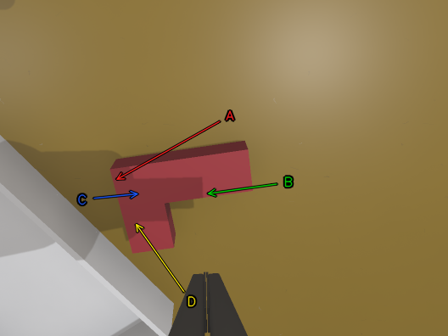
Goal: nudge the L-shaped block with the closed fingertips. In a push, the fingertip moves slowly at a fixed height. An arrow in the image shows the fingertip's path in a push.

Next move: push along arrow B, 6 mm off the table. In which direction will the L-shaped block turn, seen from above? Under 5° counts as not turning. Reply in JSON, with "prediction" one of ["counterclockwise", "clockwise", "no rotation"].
{"prediction": "no rotation"}
